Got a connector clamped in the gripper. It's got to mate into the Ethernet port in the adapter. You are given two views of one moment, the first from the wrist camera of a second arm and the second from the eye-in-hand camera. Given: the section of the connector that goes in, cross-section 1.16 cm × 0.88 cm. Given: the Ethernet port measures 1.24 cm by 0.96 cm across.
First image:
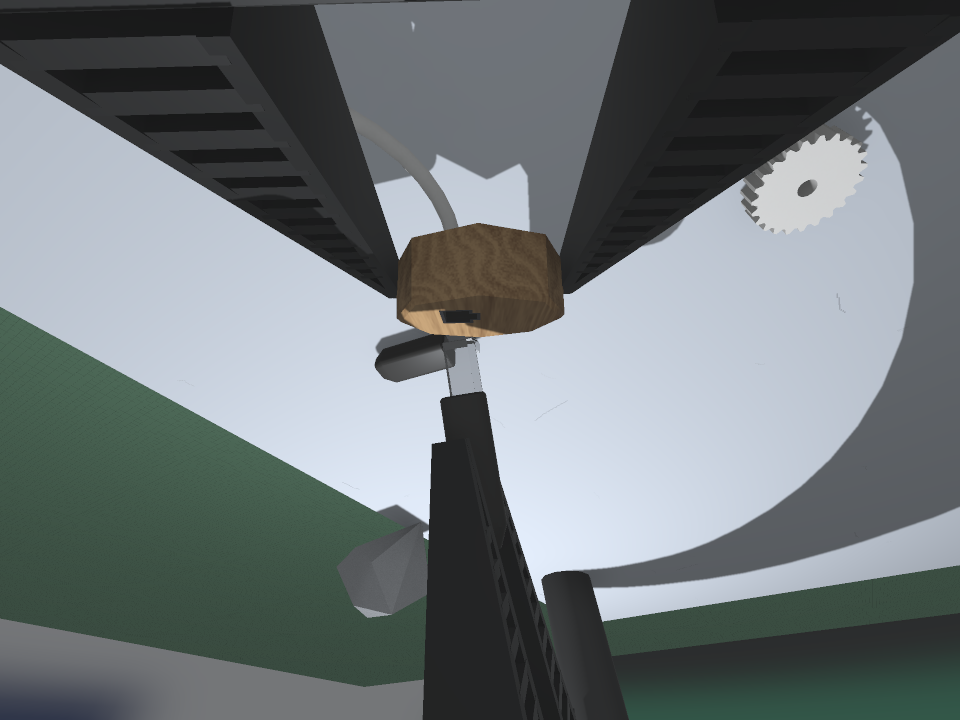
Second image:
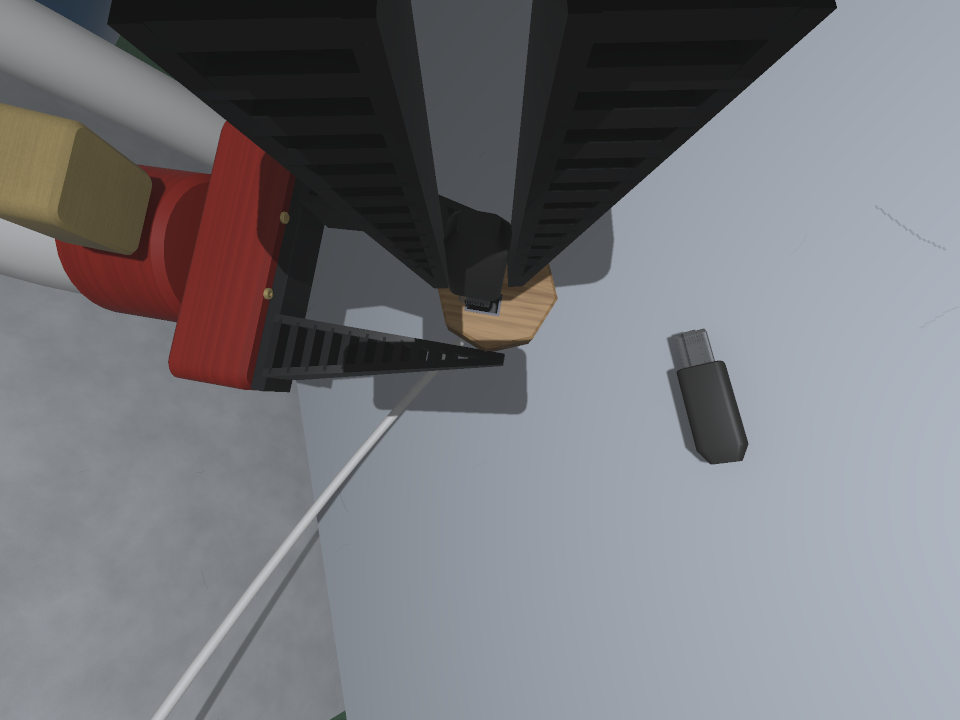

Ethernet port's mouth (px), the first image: (457, 316)
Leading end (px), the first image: (455, 344)
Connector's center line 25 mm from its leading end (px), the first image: (469, 432)
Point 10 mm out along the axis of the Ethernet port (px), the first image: (457, 350)
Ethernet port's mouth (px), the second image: (483, 302)
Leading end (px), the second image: (475, 297)
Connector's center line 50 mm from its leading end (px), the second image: (478, 233)
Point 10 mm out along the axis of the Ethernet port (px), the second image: (483, 297)
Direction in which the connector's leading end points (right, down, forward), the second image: [-0.02, 0.21, 0.98]
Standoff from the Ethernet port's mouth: 8.9 mm
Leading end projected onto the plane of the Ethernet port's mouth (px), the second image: (475, 302)
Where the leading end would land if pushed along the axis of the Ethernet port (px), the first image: (454, 314)
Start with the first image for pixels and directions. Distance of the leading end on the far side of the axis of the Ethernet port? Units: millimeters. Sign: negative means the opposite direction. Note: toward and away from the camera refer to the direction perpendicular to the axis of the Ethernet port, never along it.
-3.1
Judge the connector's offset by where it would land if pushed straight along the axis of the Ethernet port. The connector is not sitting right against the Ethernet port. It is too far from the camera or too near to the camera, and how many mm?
Too near to the camera, by 3.1 mm.
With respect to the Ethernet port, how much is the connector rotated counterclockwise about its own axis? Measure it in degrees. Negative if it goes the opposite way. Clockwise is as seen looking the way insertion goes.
0
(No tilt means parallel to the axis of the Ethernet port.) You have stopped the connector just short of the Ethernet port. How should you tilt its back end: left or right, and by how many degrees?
Left, 8°
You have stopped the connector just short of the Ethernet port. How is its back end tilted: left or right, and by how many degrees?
Right, 8°
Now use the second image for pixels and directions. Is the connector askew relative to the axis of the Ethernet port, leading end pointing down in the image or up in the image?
Down
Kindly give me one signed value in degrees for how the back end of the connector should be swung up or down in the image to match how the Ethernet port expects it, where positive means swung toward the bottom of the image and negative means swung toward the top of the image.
+8°
